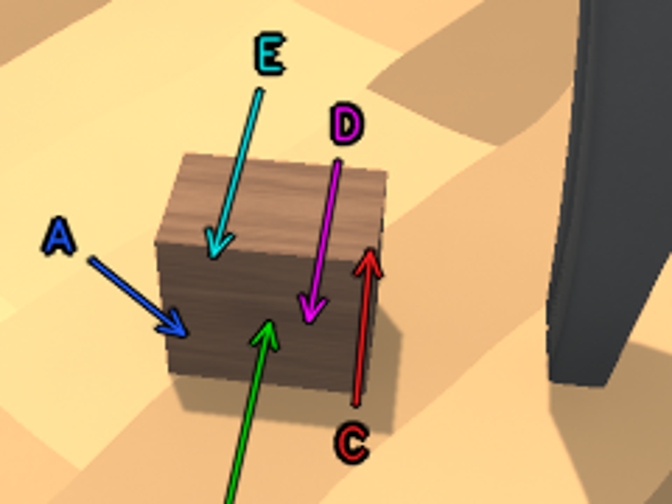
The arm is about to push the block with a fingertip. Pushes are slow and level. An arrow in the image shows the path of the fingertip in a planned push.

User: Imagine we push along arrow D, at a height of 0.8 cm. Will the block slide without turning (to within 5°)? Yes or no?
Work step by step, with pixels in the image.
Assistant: The push goes from [337, 161] to [309, 320].
In the image, it goes mostly down.
The center of mass is at [275, 274]. Projected to the push's height, it's at [275, 303].
The push's line passes right of the center of mass.
Pushing down, right of the center of mass, turns it clockwise.
Answer: No
